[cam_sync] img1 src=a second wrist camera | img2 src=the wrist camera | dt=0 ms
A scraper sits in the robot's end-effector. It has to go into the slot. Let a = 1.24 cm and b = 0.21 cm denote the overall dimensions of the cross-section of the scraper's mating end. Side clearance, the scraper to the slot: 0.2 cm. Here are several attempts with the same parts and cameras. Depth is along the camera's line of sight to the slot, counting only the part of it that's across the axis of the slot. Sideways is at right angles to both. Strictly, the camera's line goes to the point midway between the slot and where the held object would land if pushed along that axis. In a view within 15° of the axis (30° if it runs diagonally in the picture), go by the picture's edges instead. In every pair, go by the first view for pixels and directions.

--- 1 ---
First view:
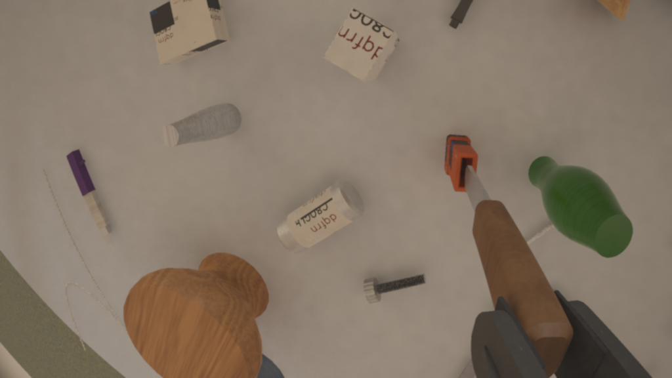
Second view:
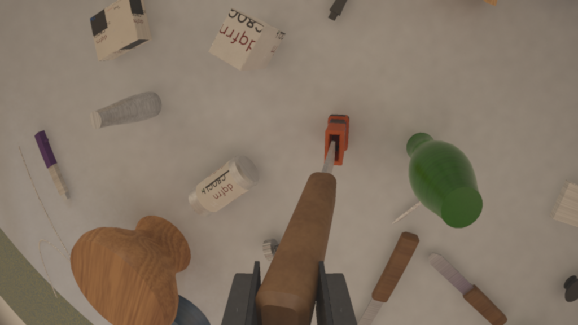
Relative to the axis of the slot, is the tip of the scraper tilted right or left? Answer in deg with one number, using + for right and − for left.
0.0
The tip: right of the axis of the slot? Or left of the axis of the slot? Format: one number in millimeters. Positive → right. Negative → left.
0.0
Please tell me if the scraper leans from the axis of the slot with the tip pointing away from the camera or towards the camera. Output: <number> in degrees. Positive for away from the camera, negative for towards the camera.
0.0
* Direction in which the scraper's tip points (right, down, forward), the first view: [0.21, -0.31, 0.93]

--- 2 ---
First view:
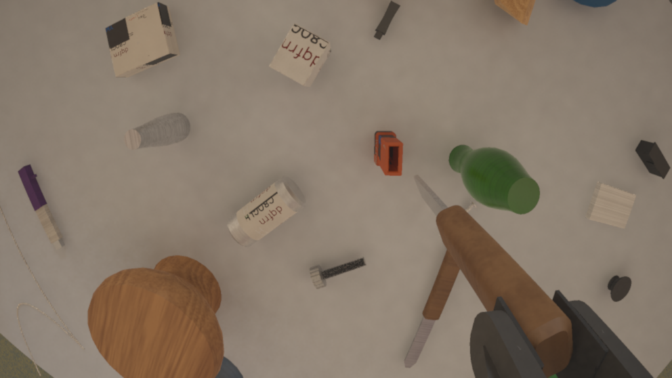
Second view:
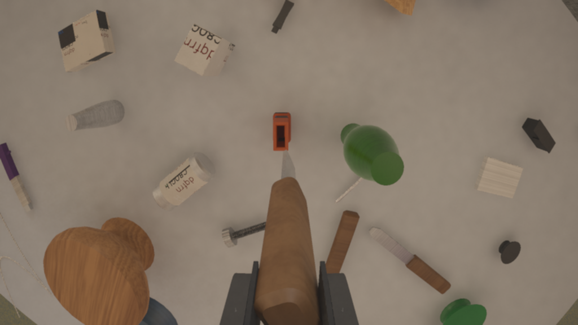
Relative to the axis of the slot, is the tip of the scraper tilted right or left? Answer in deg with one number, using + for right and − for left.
0.0
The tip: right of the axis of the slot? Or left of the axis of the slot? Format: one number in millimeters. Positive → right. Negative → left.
6.2
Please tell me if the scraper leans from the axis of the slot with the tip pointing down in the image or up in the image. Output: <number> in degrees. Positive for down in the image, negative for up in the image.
0.0
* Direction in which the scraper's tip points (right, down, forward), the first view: [0.00, -0.27, 0.96]
